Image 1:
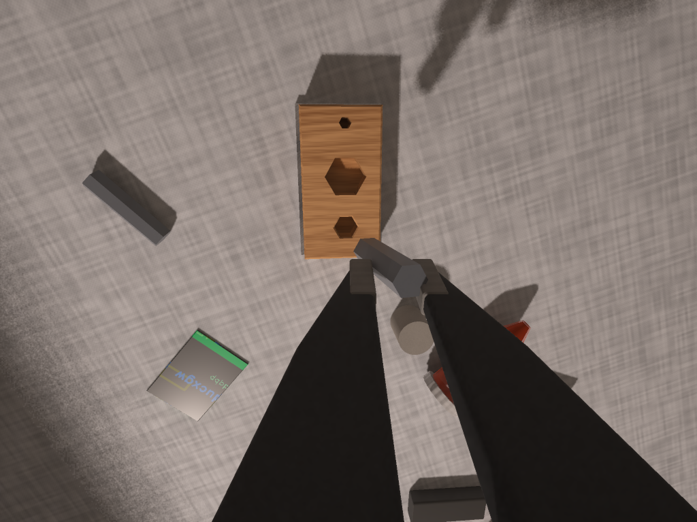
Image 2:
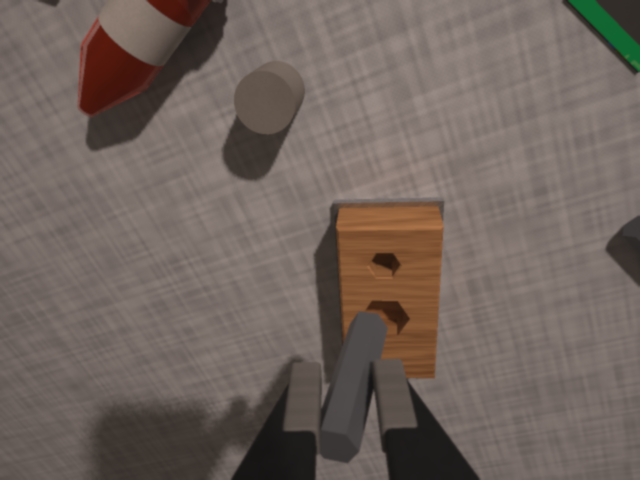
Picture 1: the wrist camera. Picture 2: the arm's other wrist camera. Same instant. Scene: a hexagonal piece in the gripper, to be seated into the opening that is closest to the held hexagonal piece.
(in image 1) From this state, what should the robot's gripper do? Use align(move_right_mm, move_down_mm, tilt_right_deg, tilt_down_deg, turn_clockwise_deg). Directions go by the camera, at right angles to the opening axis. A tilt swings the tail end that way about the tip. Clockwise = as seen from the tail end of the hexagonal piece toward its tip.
align(-5.8, -2.4, -9, 2, 0)
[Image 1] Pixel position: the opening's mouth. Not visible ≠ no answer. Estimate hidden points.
(346, 227)
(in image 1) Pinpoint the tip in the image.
(367, 250)
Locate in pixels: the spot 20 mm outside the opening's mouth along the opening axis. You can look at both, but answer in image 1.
(349, 234)
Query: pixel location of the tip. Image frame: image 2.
(368, 325)
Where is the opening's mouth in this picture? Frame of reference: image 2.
(384, 266)
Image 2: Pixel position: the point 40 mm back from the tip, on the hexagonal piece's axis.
(342, 418)
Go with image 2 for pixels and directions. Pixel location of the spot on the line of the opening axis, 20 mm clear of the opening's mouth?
(385, 292)
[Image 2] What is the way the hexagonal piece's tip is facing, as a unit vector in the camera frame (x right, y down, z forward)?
[0.27, -0.49, 0.83]
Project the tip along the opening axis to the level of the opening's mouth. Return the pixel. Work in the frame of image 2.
(370, 261)
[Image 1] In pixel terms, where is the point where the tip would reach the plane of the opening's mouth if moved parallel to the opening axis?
(356, 231)
